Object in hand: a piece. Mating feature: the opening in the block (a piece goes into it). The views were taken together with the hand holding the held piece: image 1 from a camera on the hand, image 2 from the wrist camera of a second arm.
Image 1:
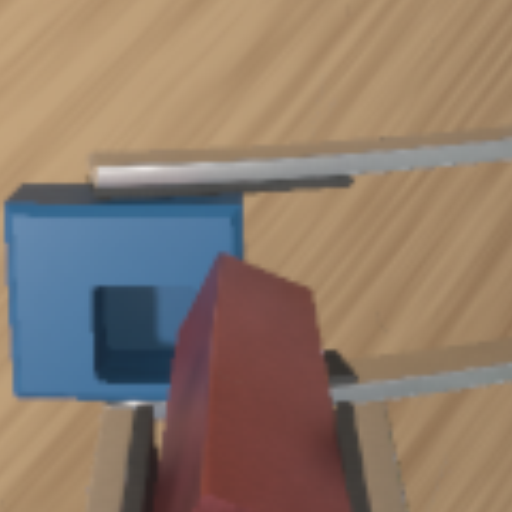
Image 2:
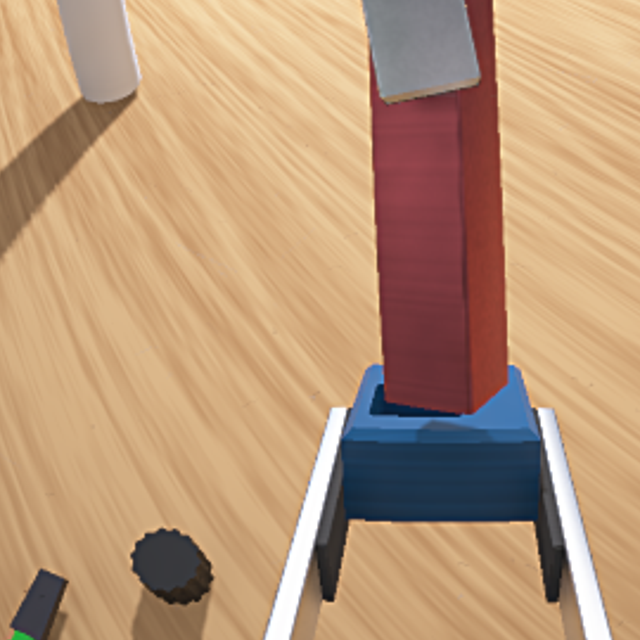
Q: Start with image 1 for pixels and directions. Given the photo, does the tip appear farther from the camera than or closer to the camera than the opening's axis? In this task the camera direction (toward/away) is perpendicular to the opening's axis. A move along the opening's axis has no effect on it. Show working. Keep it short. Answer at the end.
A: Image 1: tip at (245, 314), opening at (146, 335)
Image 2: tip at (448, 391), opening at (417, 399)
Let g be the gap along the axis, d the offset away from image 1's camera, and s the offset to the right in image 1
s ≈ 13.6 mm
In image 1 it looks -6.3 mm out along the axis: 0.32 g + 0.94 d - 0.1 s = -6.3
In image 2 it looks 1.2 mm out along the axis: 0.92 g + 0.08 d - 0.38 s = 1.2
Solving: g = 7.6 mm, d = -7.8 mm
=> closer
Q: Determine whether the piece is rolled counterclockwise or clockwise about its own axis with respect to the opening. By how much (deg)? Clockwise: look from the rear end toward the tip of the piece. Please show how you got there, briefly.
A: Across its tip, its midline runs from (197, 293) to (292, 333)
Matched to the opening, that would run from (192, 315) to (297, 312)
So it's rolled about 26° clockwise
=> clockwise, 26 deg
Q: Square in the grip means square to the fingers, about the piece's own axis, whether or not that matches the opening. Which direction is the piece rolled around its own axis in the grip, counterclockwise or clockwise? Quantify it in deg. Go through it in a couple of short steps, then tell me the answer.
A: Across its tip, its midline runs from (197, 293) to (292, 333)
Square in the fingers, that would run from (192, 315) to (297, 312)
So it's rolled about 26° clockwise
=> clockwise, 26 deg
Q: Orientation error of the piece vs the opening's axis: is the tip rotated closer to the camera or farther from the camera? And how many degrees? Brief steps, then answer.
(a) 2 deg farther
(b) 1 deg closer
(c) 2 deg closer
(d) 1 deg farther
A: Tip at (245, 314)
50 mm back along its center line: (246, 464)
If it were straight, that would be at (246, 447)
The difference has a component of 17.3 px farther from the camera
At about 8.34 px/mm, that's 17.3 / 8.34 = 2.1 mm
Its rear end leans asin(2.1 / 50) = 2° that way, so its tip points closer to the camera
=> c
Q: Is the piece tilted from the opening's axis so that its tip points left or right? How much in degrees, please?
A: 0 deg
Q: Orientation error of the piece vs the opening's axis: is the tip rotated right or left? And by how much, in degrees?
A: 0 deg
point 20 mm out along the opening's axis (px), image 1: (135, 379)
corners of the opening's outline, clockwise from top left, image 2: (377, 383), (461, 384), (462, 417), (367, 415)
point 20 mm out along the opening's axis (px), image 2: (416, 295)
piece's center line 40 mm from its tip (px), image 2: (437, 140)
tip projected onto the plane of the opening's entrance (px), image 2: (448, 433)
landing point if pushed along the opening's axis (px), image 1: (245, 299)
